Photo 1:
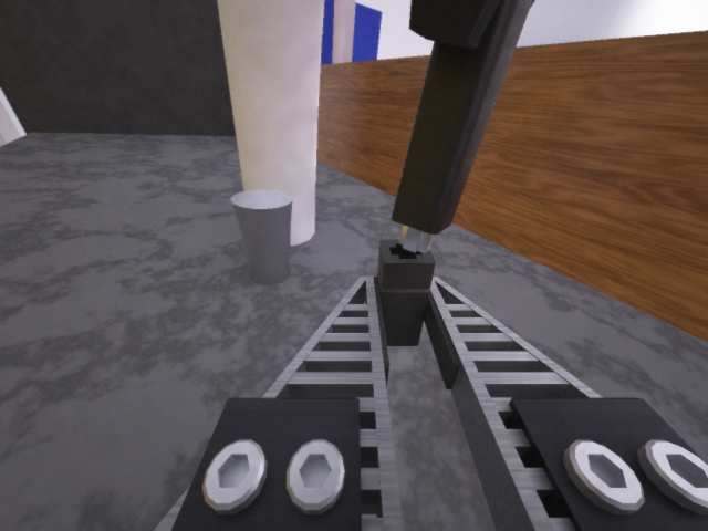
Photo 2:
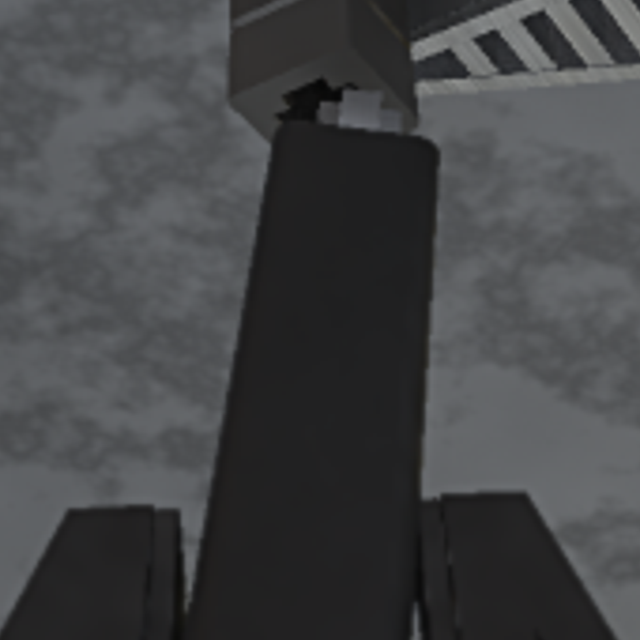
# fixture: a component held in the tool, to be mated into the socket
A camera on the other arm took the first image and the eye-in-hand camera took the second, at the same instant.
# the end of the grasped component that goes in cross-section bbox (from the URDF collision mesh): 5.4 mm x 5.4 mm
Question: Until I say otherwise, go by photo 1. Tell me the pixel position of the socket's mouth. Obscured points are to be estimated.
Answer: (405, 250)
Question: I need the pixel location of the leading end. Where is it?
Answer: (414, 246)
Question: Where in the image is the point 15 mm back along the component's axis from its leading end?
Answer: (440, 162)
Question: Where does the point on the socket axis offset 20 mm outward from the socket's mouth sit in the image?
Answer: (419, 141)
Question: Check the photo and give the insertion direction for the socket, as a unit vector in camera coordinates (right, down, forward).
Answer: [0.00, 0.84, 0.54]
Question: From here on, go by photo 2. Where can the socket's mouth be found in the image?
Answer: (324, 113)
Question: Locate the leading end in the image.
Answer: (359, 119)
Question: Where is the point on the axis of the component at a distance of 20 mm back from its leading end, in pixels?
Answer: (329, 376)
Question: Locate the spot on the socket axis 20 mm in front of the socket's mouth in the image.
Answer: (338, 382)
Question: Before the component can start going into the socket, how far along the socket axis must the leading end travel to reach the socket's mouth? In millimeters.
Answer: 2.5 mm
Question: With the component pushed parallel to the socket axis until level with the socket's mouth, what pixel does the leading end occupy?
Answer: (357, 90)
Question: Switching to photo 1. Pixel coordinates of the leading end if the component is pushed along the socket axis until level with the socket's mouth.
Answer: (412, 258)
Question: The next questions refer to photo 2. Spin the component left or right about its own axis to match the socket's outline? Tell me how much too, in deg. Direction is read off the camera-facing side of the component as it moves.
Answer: 35 deg left
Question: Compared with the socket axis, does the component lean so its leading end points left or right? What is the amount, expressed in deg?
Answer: 8 deg right
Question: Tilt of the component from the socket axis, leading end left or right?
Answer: right
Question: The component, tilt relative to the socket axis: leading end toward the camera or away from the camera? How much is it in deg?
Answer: 6 deg away
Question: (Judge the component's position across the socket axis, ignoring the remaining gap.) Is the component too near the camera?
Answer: Yes
